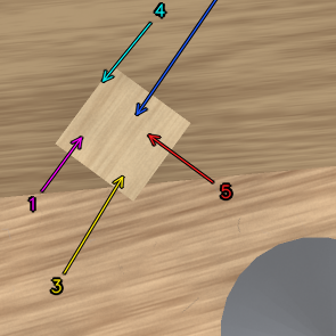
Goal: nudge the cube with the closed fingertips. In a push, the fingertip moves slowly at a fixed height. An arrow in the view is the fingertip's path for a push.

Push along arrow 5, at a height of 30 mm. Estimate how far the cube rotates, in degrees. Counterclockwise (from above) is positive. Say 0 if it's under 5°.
21
